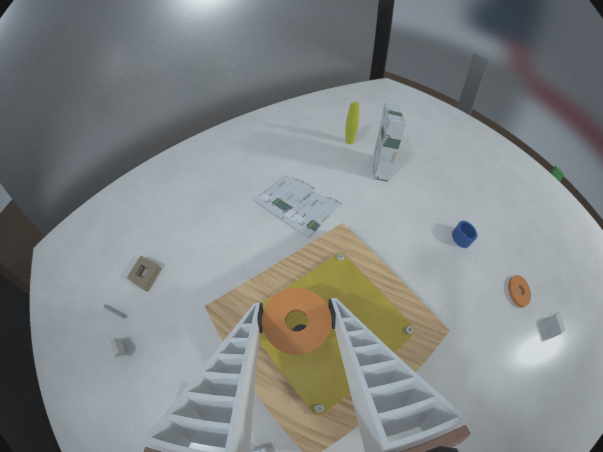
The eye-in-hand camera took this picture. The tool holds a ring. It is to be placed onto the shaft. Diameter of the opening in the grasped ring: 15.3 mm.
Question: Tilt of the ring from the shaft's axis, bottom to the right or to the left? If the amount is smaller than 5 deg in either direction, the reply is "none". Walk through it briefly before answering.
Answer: Bottom at (296, 321)
10 mm back along its center line: (296, 319)
If it were straight, that would be at (296, 318)
The difference has a component of 0.0 px to the right
At about 1.55 px/mm, that's 0.0 / 1.55 = 0.0 mm
Its tail end leans asin(0.0 / 10) = 0° that way
So: none
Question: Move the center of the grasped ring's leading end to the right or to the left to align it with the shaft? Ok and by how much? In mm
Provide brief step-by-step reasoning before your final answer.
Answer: Bottom at (296, 321), shaft at (301, 332)
Gap along the axis ≈ 7.8 mm
Pushed straight on, it lands at (297, 324)
Its miss has a component of 4.3 px to the left
Scale that way ≈ 1.41 px/mm
Offset = 4.3 / 1.41 = 3.0 mm
So: 3.0 mm right
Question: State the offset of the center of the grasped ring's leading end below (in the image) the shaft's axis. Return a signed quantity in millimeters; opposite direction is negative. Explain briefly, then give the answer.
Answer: Bottom at (296, 321), shaft at (301, 332)
Gap along the axis ≈ 7.8 mm
Pushed straight on, it lands at (297, 324)
Its miss has a component of 8.5 px toward the top of the picture
Scale that way ≈ 1.33 px/mm
Offset = 8.5 / 1.33 = 6.4 mm
So: -6.4
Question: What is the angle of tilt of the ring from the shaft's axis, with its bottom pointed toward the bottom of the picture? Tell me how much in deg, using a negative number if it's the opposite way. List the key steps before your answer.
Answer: Bottom at (296, 321)
10 mm back along its center line: (296, 319)
If it were straight, that would be at (296, 318)
The difference has a component of 0.8 px toward the bottom of the picture
At about 1.46 px/mm, that's 0.8 / 1.46 = 0.5 mm
Its tail end leans asin(0.5 / 10) = 3° that way, so its bottom points toward the top of the picture
So: -3
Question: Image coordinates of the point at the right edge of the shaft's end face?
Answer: (310, 332)
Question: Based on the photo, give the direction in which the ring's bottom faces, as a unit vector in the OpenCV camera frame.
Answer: [0.00, 0.57, 0.82]
